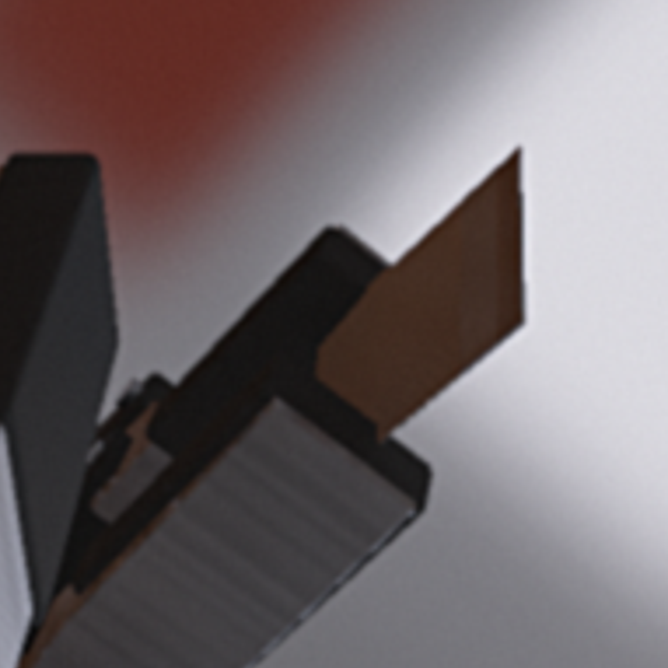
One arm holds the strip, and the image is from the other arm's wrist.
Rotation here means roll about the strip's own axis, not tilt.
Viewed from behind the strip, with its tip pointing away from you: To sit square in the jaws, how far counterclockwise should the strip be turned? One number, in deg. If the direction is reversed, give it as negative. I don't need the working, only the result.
15
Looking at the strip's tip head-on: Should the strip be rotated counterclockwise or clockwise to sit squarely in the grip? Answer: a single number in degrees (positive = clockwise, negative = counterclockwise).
15
